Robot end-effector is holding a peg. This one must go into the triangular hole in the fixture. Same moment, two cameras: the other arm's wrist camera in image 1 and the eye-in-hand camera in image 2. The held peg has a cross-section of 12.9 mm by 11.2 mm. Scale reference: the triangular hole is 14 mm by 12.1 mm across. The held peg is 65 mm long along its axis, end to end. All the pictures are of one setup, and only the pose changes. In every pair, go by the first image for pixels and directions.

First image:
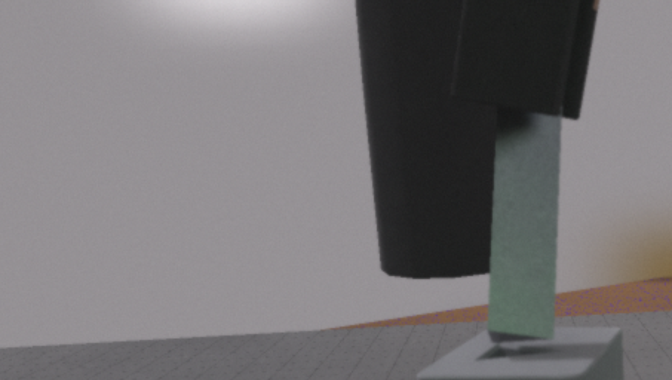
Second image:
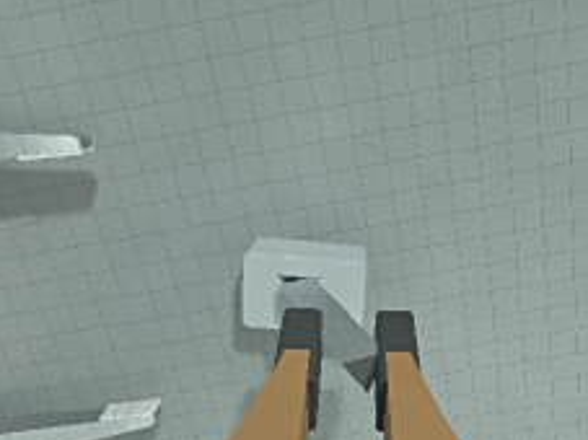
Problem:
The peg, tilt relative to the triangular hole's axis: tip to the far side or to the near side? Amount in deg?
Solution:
near side, 20 degrees
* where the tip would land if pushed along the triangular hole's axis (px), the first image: [511, 351]
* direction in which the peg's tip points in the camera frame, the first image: [-0.03, 0.99, -0.16]

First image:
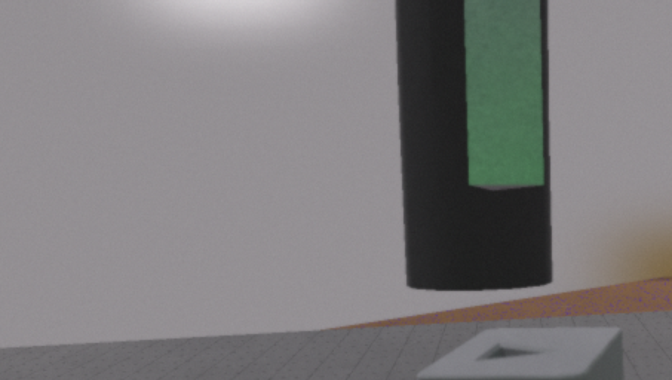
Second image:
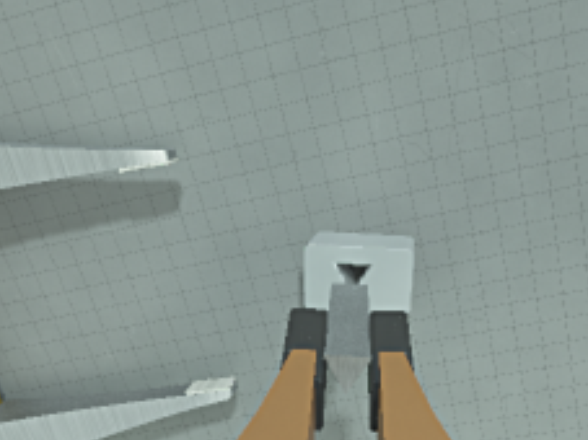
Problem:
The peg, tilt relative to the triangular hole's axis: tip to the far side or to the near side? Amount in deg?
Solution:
near side, 7 degrees
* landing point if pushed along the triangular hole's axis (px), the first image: [511, 348]
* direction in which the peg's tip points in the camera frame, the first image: [0.02, 1.00, 0.08]

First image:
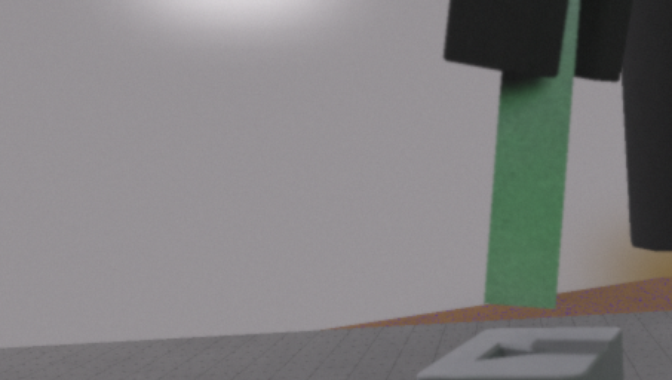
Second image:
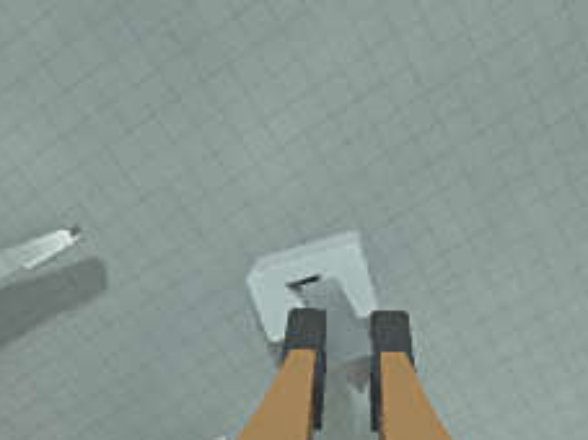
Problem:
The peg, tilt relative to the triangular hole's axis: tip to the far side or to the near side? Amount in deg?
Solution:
near side, 9 degrees
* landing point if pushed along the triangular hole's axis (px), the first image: [518, 344]
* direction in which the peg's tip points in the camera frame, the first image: [-0.08, 1.00, 0.04]
